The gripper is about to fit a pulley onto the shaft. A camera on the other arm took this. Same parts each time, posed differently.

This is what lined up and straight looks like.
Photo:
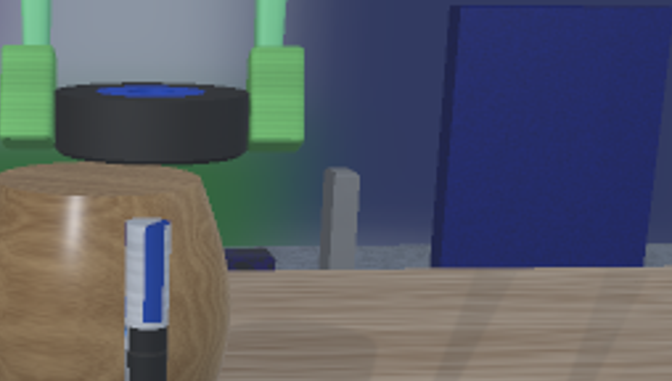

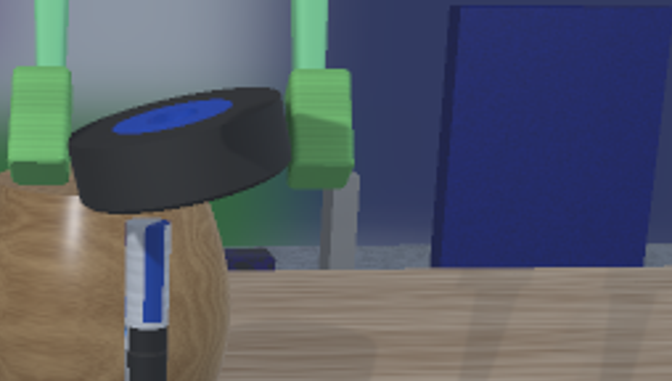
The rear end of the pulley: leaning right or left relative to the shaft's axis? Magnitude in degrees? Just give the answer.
13° left

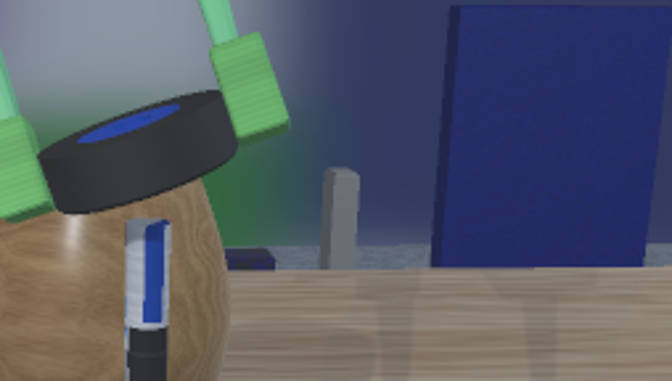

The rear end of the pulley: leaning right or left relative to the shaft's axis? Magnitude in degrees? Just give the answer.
20° left

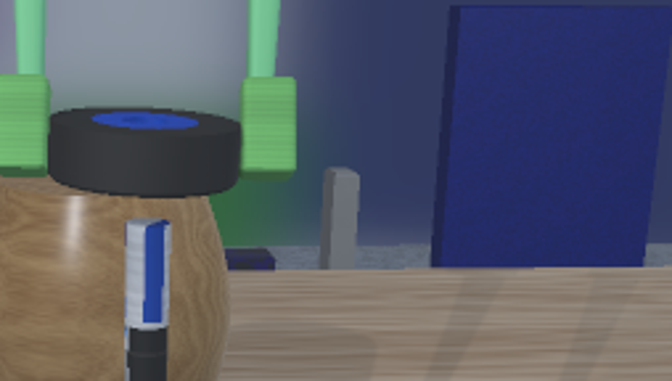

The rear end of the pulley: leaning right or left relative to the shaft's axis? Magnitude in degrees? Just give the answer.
2° right

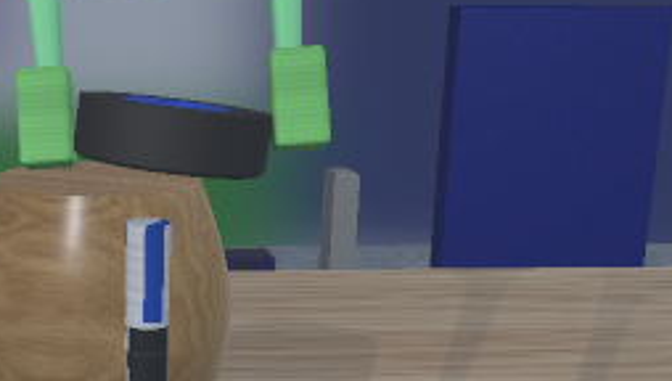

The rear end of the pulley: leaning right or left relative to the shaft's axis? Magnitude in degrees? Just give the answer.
6° right

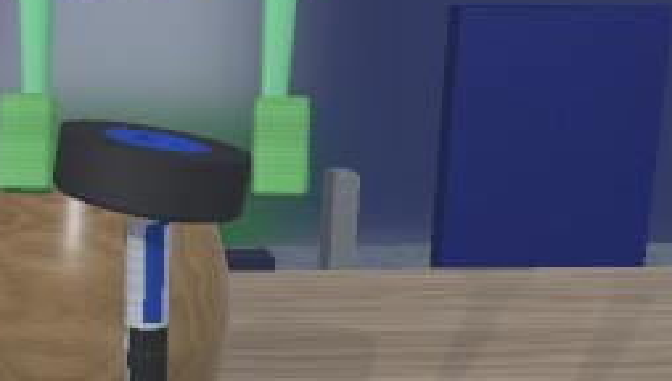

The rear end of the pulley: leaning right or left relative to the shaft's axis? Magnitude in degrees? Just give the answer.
9° right

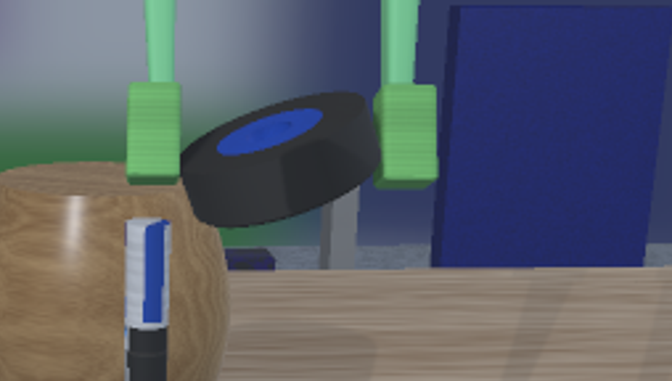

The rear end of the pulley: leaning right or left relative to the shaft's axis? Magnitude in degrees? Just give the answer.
20° left

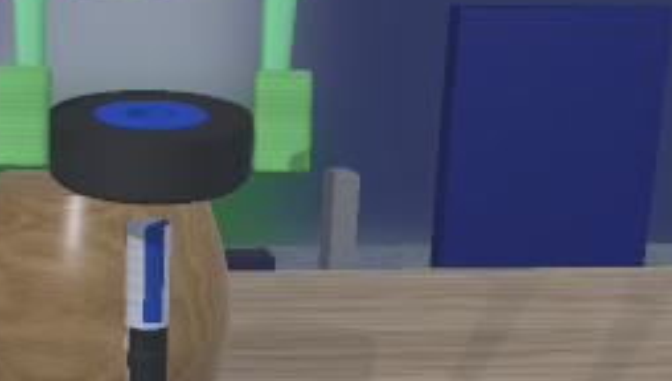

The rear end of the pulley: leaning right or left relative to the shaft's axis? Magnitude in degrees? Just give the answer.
1° right
